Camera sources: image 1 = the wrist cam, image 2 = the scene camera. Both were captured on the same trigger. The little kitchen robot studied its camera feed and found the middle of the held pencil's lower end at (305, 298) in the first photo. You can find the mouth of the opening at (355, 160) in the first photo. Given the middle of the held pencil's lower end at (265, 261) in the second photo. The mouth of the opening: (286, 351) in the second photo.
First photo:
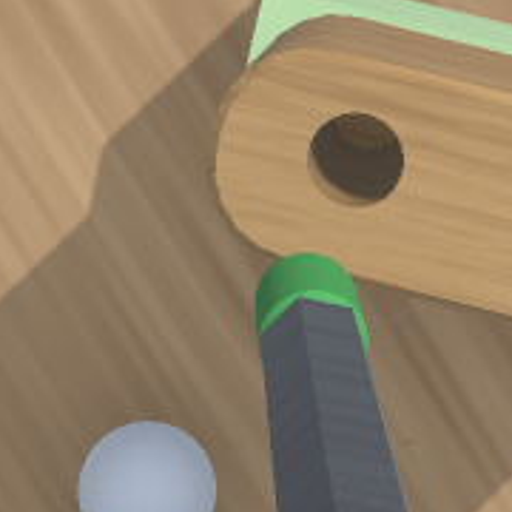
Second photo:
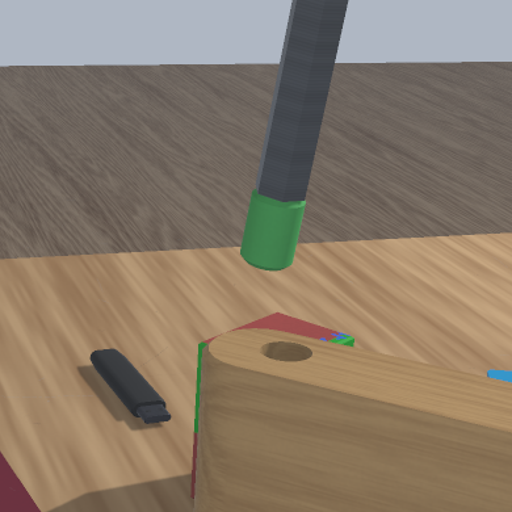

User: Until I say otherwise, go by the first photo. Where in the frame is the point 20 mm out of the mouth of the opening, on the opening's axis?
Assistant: (343, 197)

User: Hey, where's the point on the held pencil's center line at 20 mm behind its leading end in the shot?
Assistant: (319, 373)

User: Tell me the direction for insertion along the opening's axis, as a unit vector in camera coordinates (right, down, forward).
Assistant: [0.11, -0.17, 0.98]

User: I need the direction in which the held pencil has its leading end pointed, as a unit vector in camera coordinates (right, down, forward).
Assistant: [-0.03, -0.23, 0.97]

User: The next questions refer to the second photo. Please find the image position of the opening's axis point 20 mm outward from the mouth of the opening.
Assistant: (293, 251)

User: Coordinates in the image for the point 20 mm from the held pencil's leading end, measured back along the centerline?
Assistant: (287, 157)

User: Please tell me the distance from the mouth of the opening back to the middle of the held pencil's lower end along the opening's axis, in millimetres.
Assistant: 21

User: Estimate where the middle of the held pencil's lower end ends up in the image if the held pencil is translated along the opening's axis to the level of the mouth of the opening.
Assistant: (258, 367)

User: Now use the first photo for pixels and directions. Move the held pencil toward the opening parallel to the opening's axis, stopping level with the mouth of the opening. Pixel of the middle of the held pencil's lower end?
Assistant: (321, 249)

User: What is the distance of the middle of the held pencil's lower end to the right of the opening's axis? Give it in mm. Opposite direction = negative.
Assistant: -4

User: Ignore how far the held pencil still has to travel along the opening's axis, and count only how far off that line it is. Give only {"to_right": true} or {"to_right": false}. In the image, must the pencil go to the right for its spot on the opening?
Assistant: {"to_right": true}

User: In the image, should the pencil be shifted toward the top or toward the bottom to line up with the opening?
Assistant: Toward the top

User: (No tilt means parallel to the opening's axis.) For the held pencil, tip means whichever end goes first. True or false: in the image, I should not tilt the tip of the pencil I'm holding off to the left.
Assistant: True

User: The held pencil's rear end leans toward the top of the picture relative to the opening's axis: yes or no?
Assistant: no

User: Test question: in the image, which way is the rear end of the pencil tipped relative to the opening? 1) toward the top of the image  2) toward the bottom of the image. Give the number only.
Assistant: 2

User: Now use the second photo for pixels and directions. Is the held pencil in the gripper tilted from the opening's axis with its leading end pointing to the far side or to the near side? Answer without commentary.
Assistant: far side
